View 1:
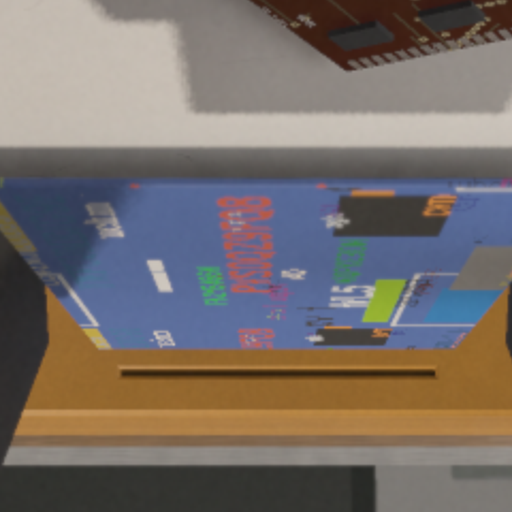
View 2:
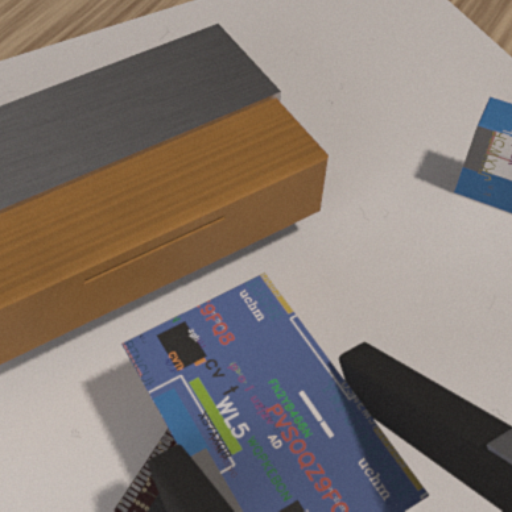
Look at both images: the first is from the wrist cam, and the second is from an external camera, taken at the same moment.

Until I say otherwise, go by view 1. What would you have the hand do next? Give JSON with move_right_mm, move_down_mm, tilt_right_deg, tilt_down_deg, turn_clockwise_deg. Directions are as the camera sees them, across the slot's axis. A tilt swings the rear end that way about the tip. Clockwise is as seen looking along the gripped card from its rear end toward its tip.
{"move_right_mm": 0.1, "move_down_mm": 0.1, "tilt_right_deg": 0, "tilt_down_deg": 0, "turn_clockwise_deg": 0}
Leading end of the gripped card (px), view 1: [277, 346]
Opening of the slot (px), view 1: [277, 372]
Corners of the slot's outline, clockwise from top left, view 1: [126, 369], [428, 369], [429, 376], [125, 376]
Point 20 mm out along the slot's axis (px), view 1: [277, 354]
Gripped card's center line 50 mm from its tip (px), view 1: [277, 273]
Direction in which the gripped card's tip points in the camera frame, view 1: [0.00, 0.35, 0.94]
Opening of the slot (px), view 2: [156, 248]
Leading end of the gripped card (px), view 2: [195, 307]
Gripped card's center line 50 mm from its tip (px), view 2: [277, 434]
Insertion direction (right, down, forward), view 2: [-0.49, -0.66, 0.57]
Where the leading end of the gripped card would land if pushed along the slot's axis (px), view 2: [156, 248]
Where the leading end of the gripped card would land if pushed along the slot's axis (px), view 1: [277, 372]
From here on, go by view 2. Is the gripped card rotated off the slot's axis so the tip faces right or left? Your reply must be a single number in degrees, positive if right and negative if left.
0.0
